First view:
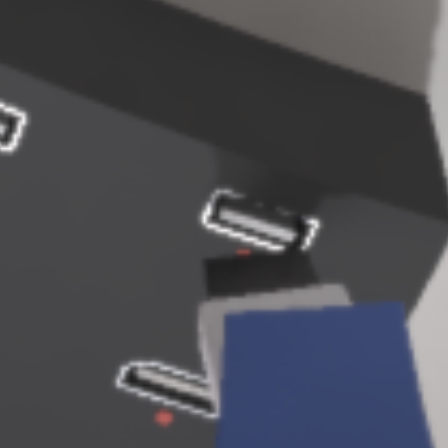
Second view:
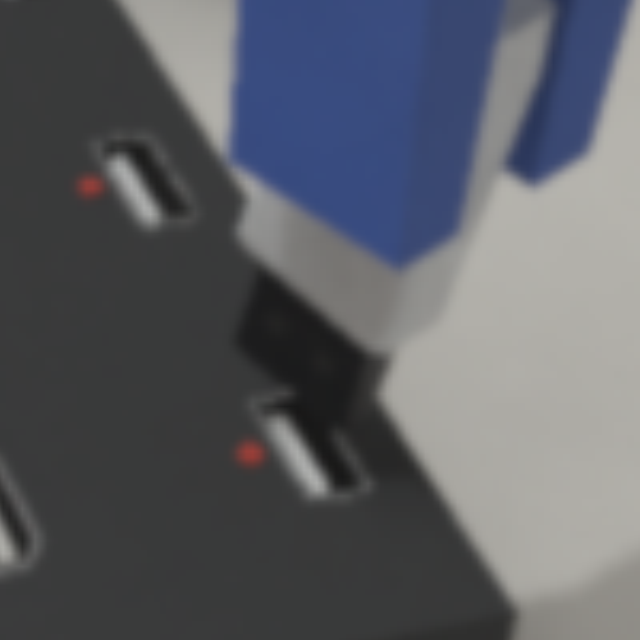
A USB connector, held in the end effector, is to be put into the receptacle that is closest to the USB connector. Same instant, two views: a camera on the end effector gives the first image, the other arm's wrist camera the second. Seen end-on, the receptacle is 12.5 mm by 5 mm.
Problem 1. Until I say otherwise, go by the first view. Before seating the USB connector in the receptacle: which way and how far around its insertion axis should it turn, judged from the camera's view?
clockwise 25°
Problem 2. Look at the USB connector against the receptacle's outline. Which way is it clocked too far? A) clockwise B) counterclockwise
B
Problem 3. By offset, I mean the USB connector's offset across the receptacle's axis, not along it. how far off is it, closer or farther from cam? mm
farther, 1.8 mm
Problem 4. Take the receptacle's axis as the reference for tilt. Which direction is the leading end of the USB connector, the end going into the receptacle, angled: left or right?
left
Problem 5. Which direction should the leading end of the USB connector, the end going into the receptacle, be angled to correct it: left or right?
right
